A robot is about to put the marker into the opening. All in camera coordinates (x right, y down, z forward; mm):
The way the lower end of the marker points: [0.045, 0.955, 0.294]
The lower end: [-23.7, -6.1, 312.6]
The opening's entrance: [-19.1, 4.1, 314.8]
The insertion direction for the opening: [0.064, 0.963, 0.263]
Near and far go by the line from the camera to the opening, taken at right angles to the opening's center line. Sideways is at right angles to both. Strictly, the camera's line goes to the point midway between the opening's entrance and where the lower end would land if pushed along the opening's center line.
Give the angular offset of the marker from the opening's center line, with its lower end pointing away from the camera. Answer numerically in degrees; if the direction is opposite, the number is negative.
2
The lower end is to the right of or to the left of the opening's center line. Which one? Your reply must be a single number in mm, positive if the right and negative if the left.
-3.9
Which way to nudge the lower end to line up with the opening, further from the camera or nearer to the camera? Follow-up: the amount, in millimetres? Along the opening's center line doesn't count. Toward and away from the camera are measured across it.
Nearer, 0.9 mm
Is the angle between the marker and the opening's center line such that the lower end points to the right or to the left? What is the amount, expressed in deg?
Left, 1°
